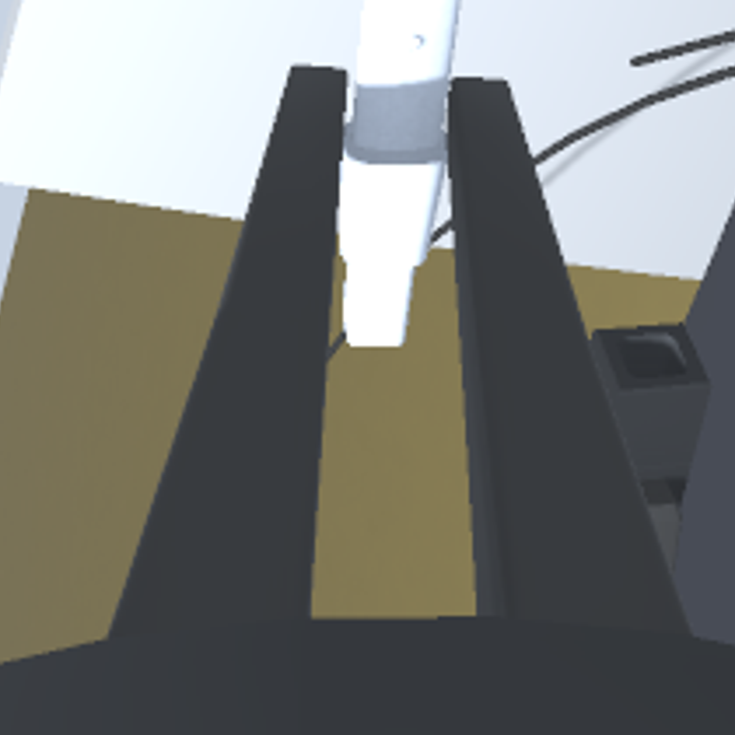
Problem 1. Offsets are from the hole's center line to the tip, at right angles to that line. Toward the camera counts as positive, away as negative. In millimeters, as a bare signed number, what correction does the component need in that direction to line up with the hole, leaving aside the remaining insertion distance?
-7.3

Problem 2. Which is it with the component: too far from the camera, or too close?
Too close to the camera, 7.3 mm.

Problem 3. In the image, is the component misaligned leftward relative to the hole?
Yes

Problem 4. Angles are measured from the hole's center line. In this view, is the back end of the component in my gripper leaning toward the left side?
No

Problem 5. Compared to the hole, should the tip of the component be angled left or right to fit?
Right.

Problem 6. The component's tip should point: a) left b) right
b

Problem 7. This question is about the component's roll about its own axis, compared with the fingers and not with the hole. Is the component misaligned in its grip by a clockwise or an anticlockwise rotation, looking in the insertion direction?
Anticlockwise

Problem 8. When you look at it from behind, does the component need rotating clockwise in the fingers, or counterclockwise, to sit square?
clockwise
